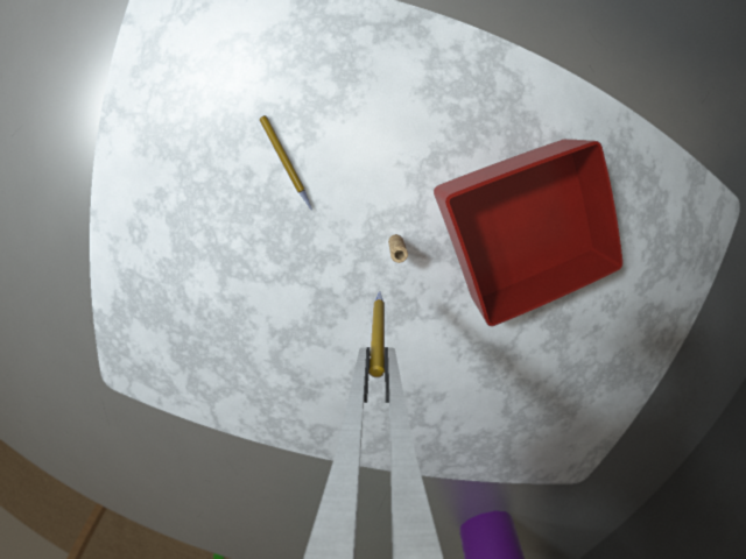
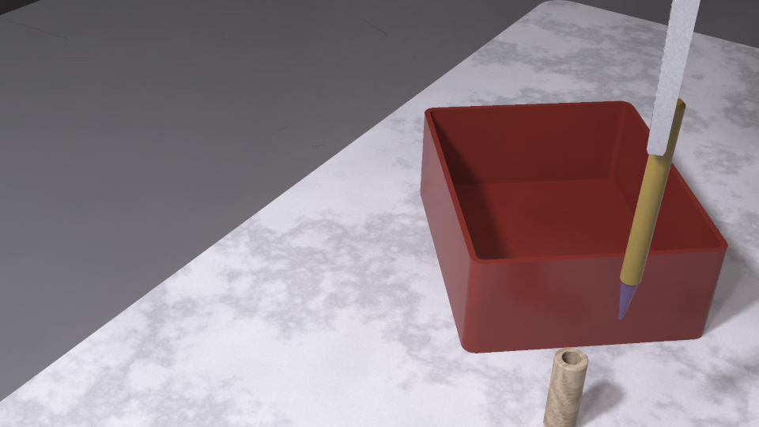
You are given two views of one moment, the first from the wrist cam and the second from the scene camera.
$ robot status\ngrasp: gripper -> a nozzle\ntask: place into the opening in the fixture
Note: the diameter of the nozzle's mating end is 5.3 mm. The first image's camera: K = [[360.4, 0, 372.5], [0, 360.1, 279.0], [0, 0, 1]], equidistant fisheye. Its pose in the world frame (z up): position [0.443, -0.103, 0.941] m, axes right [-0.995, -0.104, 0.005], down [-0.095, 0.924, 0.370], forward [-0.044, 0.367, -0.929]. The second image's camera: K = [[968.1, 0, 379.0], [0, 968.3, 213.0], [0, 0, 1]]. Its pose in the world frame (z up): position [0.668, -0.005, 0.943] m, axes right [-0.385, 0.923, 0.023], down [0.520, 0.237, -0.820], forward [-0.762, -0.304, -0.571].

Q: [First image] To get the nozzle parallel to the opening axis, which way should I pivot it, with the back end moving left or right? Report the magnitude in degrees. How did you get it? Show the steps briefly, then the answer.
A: Leading end at (379, 291)
50 mm back along its center line: (378, 337)
If it were straight, that would be at (382, 335)
The difference has a component of 4.3 px left
At about 2.17 px/mm, that's 4.3 / 2.17 = 2.0 mm
Its back end leans asin(2.0 / 50) = 2° that way, so its leading end points right
Answer: right, 2 degrees
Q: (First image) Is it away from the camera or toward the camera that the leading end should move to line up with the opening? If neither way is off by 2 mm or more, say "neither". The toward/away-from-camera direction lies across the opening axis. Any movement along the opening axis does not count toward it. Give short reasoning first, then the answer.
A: The first image: leading end at (379, 291), opening at (399, 254)
The second image: leading end at (620, 318), opening at (571, 358)
Let g be the gap along the axis, d the offset away from the first image's camera, and s the offset to the right in the first image
s ≈ -15.2 mm
In the first image it looks 18.3 mm out along the axis: 0.31 g + 0.94 d + 0.1 s = 18.3
In the second image it looks 14.8 mm out along the axis: 0.74 g + 0.09 d + 0.66 s = 14.8
Solving: g = 32.3 mm, d = 10.4 mm
Answer: toward
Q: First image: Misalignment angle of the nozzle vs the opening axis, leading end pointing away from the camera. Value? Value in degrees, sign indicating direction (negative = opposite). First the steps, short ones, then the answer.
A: If it were straight, the nozzle would be seen about 24° from end-on
It's seen about 25° from end-on
Its back end leans 25 - 24 = 1° away from the camera, so its leading end points toward the camera
Answer: -1
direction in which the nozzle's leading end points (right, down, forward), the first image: [0.03, -0.39, 0.92]
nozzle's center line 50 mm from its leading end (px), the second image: (653, 186)
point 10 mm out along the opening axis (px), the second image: (575, 335)
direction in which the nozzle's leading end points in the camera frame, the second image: [-0.03, 0.80, 0.60]
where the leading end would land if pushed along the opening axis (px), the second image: (604, 393)
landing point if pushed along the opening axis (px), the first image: (378, 272)
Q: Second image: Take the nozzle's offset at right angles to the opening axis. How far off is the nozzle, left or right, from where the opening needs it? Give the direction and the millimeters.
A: 12.6 mm right
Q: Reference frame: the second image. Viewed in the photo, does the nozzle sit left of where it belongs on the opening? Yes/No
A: No
